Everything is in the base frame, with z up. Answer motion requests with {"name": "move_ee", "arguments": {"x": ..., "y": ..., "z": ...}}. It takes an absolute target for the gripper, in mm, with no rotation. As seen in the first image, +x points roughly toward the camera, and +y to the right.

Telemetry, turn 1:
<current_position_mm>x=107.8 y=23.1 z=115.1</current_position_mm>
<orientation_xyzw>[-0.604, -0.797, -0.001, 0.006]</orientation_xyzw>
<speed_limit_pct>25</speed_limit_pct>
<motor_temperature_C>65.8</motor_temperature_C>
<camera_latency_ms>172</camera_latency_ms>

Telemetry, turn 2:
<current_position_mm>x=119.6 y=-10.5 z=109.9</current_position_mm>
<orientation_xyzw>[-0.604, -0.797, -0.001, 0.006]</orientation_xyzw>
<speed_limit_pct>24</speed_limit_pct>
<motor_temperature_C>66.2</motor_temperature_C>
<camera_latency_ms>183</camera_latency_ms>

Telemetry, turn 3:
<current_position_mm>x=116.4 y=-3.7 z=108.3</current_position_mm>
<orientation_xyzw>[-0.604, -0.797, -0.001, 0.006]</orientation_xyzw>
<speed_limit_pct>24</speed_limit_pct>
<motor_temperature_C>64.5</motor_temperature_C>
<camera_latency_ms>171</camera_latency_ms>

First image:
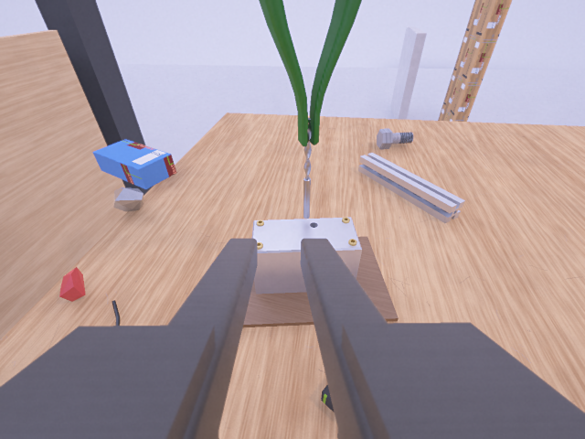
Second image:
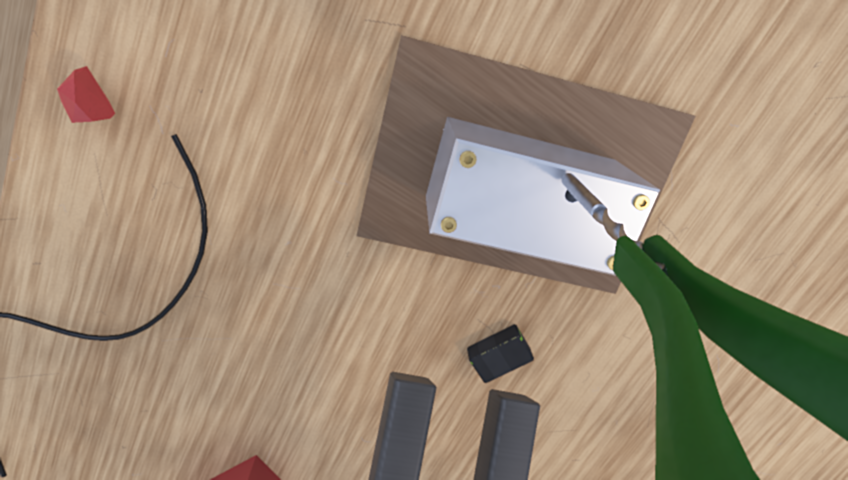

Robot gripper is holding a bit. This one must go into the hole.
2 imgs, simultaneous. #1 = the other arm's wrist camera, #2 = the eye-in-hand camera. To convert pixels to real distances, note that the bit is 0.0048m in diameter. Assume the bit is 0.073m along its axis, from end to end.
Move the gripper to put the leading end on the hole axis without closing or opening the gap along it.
{"name": "move_ee", "arguments": {"x": 121.8, "y": 1.4, "z": 108.3}}

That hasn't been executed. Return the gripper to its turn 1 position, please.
{"name": "move_ee", "arguments": {"x": 107.8, "y": 23.1, "z": 115.1}}
